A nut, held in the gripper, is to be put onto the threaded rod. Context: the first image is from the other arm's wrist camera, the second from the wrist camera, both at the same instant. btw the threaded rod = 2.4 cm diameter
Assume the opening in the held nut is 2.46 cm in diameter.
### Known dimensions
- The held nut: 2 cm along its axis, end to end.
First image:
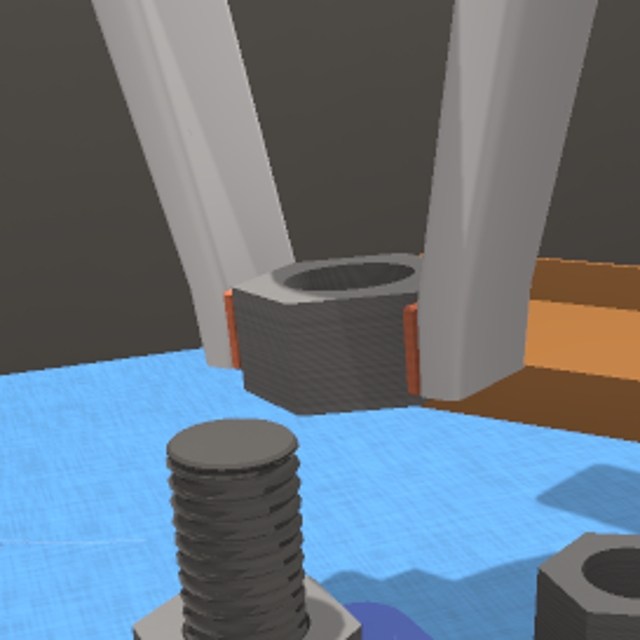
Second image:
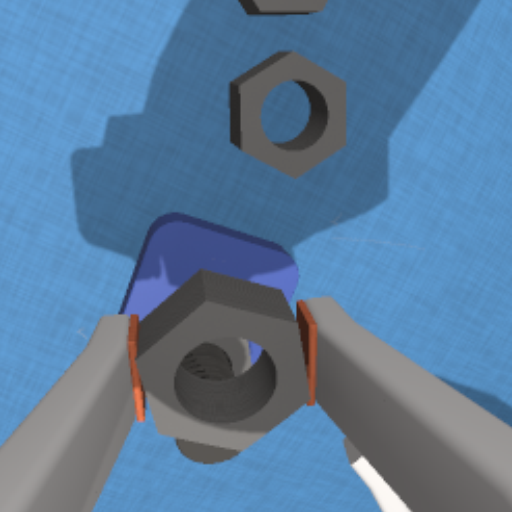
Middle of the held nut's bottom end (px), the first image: (357, 381)
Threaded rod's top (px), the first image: (231, 440)
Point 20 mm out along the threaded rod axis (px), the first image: (222, 329)
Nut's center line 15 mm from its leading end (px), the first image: (351, 305)
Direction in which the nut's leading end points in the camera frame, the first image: [0.09, 0.91, 0.41]
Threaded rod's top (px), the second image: (214, 436)
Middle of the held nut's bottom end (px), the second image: (218, 342)
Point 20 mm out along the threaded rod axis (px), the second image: (225, 479)
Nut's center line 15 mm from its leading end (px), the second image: (223, 370)
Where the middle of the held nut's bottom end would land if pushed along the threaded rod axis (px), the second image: (217, 339)
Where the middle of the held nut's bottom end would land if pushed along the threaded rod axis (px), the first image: (358, 389)

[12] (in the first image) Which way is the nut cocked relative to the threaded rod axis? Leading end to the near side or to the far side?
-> Near side

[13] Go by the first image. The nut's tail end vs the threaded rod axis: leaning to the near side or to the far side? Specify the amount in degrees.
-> 3° to the far side

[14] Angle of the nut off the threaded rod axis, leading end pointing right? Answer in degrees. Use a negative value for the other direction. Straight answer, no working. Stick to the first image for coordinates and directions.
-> 3

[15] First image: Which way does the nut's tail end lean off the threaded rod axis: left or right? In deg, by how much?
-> 3° left

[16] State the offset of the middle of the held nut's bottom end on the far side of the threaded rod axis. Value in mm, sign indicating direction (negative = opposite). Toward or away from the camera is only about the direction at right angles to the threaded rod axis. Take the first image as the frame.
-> 23.2

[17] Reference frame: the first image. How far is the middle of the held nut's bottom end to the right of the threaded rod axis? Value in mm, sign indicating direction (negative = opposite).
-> 23.9

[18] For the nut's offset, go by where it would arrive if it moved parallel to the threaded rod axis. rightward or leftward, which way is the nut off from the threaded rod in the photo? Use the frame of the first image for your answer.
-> rightward

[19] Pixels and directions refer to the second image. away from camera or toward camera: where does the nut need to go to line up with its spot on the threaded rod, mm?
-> away from camera, 32.1 mm

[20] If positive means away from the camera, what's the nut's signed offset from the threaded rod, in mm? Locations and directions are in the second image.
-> -32.1 mm
